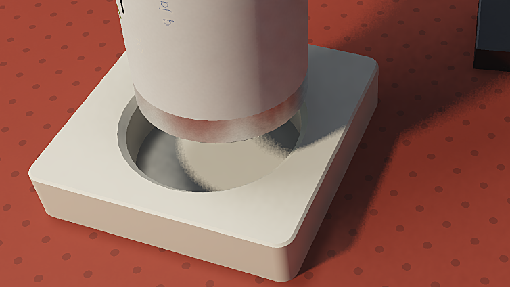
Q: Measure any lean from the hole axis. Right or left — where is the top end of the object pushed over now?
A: It is pushed over to the right.
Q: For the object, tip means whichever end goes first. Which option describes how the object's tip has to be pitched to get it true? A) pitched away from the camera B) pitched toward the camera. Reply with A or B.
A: A
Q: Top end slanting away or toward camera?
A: away
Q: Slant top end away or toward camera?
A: toward
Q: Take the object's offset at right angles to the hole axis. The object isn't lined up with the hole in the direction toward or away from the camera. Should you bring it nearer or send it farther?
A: Nearer
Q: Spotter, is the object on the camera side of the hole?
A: No
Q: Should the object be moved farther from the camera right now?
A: No
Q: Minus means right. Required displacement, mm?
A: 4.2 mm
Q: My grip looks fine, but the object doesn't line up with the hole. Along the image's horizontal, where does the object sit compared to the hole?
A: To the right of it.
